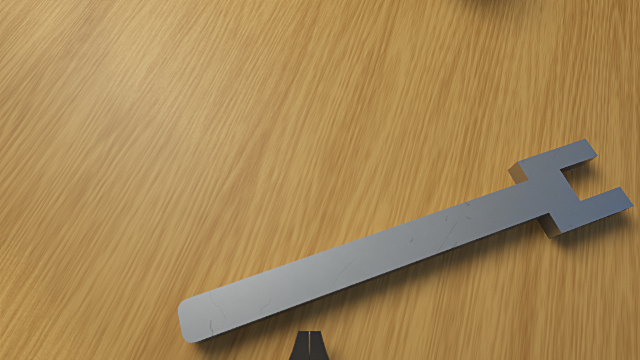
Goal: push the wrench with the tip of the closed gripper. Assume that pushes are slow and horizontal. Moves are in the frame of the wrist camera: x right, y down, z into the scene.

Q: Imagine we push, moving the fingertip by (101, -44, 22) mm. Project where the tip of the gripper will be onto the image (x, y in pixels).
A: (541, 222)

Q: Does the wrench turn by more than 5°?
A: No
